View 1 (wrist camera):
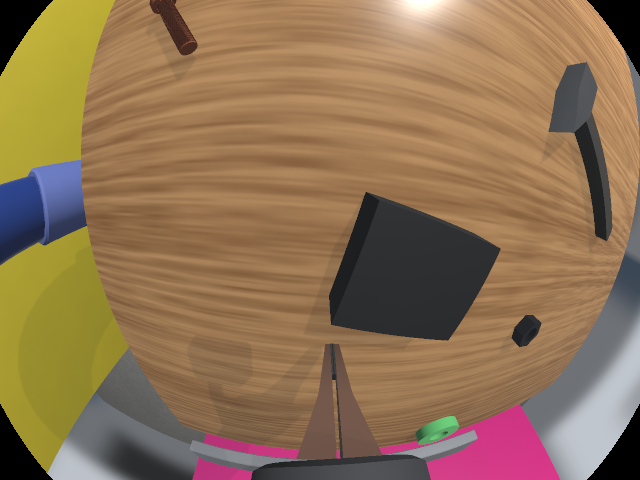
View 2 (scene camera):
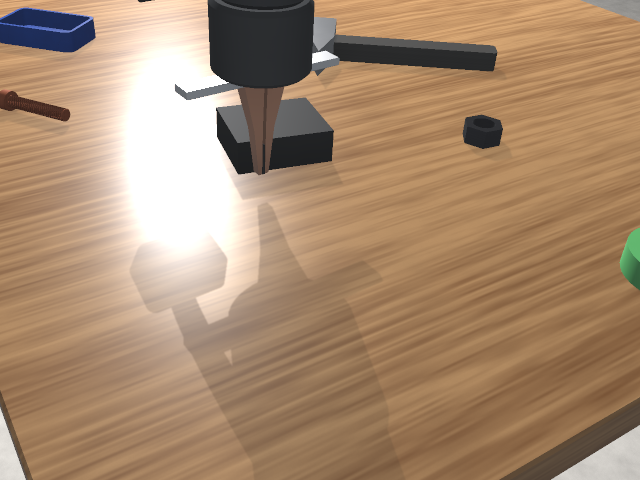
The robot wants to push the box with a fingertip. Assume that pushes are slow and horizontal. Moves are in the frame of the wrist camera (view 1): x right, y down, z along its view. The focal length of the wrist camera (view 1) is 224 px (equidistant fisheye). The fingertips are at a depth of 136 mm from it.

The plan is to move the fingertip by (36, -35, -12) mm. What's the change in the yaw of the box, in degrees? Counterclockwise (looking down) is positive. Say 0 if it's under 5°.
0
